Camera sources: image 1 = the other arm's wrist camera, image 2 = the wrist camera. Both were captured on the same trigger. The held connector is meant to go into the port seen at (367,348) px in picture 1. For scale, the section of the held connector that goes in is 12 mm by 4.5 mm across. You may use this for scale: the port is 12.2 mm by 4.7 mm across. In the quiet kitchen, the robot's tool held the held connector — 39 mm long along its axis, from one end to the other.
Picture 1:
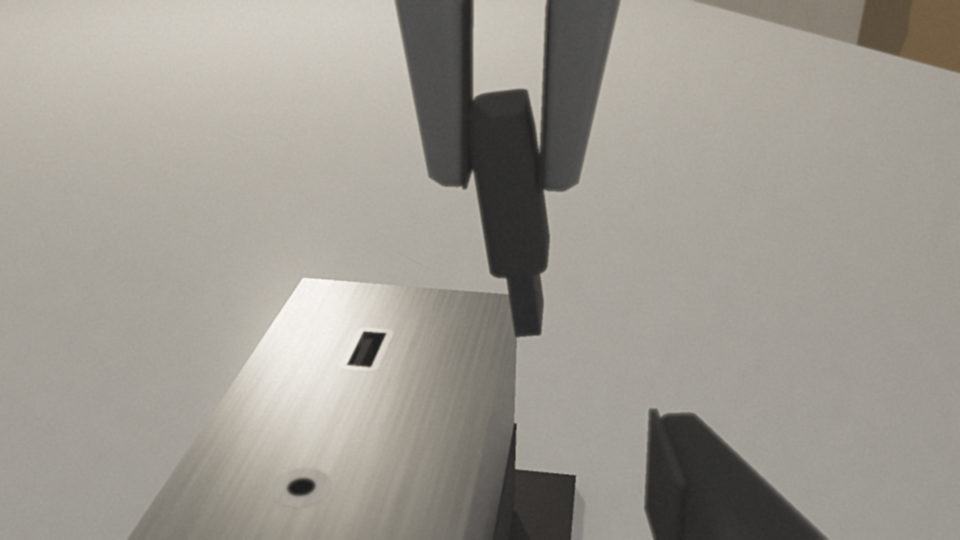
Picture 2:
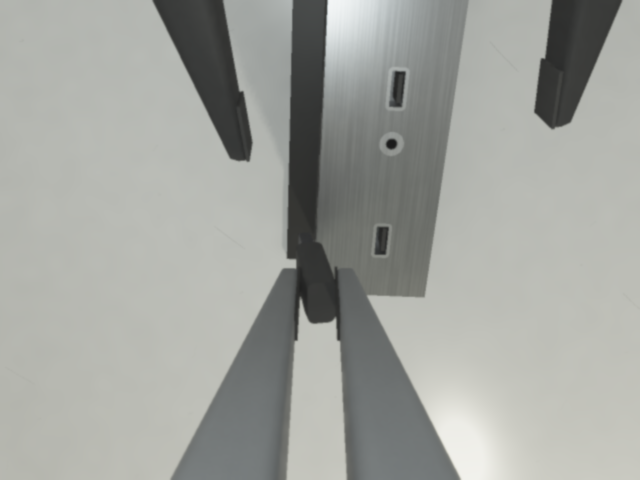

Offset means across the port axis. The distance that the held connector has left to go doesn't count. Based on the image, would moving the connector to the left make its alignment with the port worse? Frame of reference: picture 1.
No

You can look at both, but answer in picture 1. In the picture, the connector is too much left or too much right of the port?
Too much right

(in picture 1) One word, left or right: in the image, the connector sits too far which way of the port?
right

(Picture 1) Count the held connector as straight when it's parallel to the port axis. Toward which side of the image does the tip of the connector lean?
Right

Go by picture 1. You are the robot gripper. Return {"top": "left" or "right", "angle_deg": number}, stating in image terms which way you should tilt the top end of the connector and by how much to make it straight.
{"top": "right", "angle_deg": 9}

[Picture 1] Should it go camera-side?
No.

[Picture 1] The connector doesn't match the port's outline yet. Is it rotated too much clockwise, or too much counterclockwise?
It's rotated too much counterclockwise.

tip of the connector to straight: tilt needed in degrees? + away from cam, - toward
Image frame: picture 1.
+2°
